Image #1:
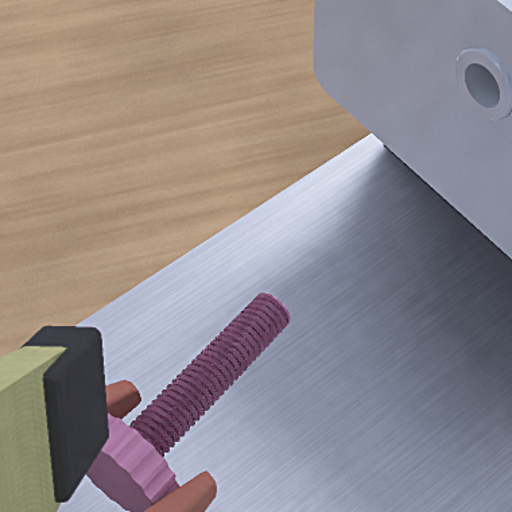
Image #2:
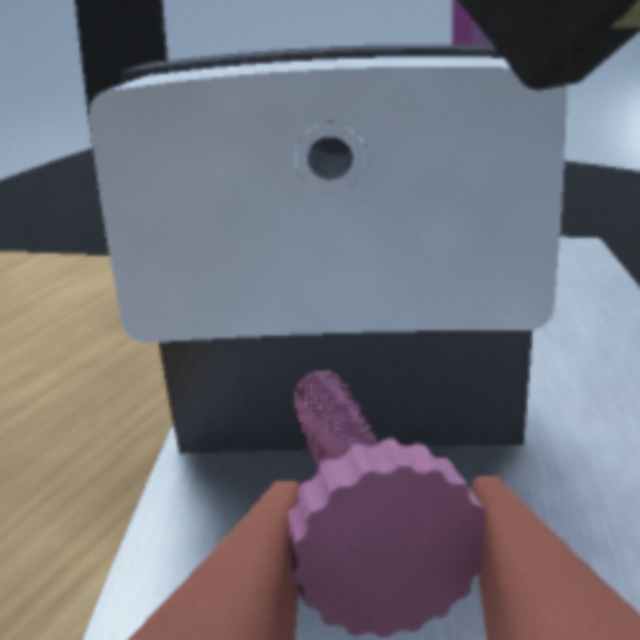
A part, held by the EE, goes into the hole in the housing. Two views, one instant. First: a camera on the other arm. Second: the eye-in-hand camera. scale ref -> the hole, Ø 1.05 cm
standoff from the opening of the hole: 59 mm
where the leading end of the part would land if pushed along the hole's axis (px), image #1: [458, 176]
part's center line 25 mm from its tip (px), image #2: [347, 454]
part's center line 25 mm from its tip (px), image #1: [203, 382]
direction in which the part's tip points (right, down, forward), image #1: [0.58, -0.65, 0.48]
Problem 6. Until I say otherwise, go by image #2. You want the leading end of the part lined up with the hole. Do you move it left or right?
left
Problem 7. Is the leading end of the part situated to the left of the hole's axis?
no
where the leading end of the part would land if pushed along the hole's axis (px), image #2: [335, 283]
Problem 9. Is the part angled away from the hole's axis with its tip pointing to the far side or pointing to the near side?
far side
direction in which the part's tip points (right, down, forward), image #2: [-0.22, -0.47, 0.85]
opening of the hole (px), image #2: [330, 158]
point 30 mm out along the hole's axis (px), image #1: [379, 155]
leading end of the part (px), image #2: [320, 395]
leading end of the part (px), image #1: [274, 308]
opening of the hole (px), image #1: [482, 85]
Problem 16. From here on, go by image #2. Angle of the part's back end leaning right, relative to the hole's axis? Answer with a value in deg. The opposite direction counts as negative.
11
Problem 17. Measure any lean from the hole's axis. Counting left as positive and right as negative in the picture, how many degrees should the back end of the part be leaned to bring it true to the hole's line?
11°
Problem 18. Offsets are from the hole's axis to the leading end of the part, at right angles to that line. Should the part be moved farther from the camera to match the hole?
No
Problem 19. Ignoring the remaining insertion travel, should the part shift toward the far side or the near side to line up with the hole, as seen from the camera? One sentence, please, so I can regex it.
It should shift toward the near side.
